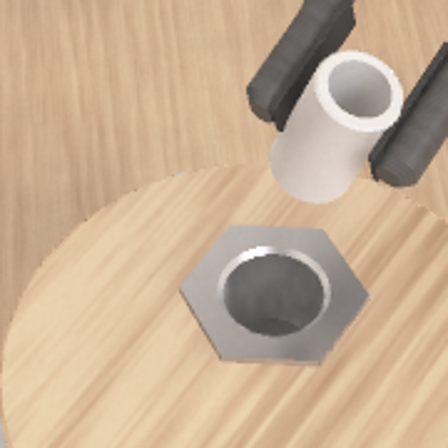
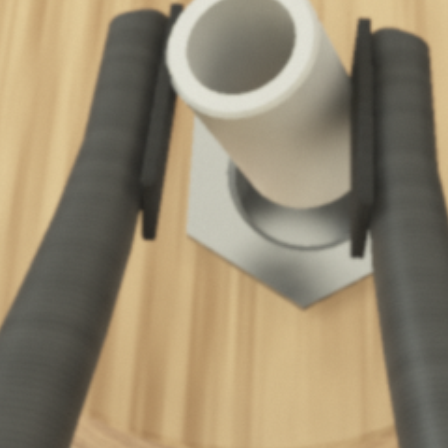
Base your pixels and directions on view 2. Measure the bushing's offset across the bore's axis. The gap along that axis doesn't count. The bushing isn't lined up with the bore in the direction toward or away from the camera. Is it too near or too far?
Too near
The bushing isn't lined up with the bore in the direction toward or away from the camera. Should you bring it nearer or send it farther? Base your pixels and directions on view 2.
Farther
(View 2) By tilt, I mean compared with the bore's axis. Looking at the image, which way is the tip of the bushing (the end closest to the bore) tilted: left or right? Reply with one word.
right
